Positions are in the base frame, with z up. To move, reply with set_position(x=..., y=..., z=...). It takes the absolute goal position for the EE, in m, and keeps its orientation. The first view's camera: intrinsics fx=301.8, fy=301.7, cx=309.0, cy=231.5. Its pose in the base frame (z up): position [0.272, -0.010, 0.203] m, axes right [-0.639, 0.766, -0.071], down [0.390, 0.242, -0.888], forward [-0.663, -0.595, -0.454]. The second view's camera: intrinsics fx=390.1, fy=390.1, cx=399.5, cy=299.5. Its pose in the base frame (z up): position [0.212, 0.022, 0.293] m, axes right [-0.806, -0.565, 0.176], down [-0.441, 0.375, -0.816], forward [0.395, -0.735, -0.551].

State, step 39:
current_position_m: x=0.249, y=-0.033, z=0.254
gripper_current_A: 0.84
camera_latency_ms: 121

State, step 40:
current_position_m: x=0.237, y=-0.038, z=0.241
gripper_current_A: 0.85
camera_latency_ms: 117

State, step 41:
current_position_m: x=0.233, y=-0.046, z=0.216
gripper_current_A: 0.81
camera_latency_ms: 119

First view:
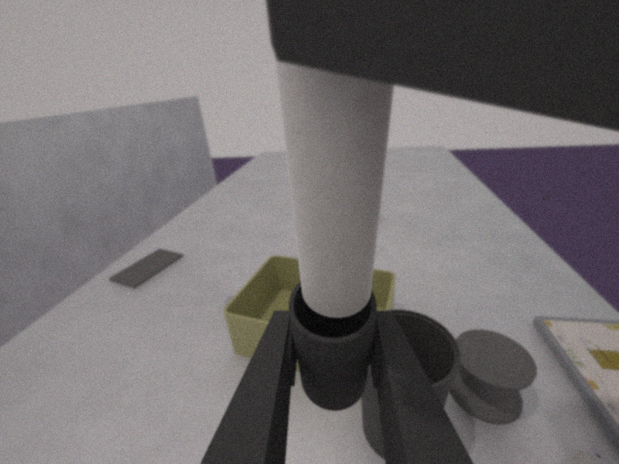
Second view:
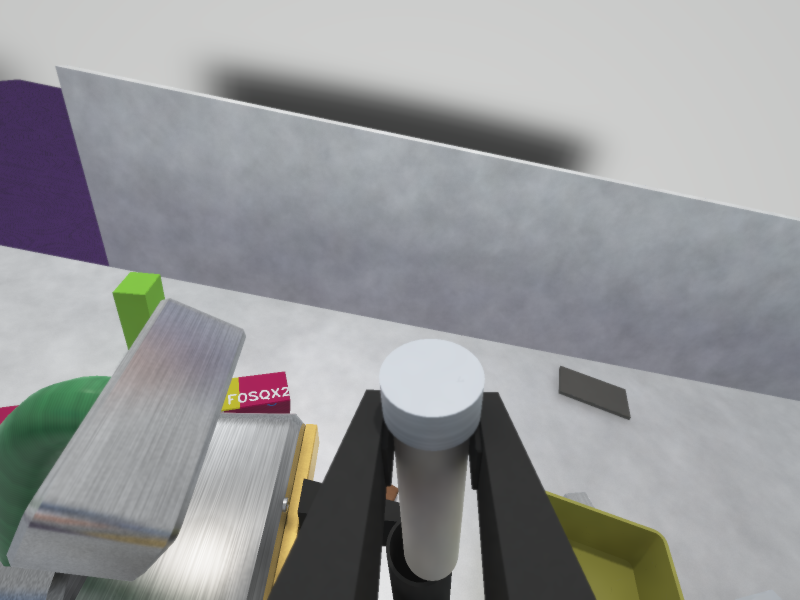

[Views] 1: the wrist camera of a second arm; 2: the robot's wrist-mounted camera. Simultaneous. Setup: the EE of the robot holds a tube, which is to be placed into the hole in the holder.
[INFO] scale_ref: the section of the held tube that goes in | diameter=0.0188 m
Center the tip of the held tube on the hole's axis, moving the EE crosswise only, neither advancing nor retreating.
set_position(x=0.237, y=-0.045, z=0.215)
